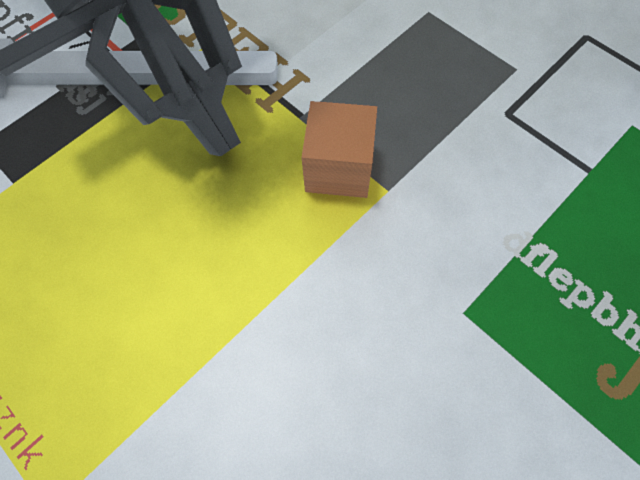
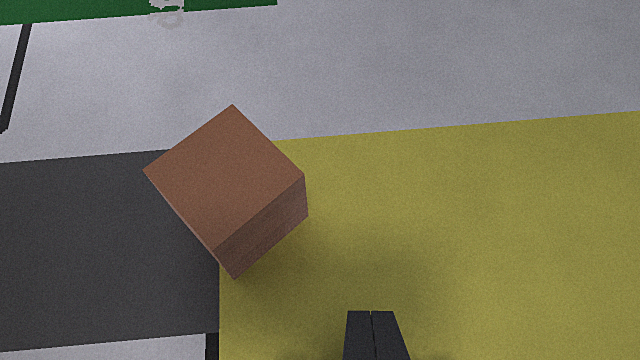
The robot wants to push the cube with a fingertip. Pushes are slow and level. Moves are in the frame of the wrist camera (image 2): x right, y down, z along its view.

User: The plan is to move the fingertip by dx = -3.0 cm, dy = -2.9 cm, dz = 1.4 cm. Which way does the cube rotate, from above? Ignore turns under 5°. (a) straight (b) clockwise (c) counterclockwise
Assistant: a
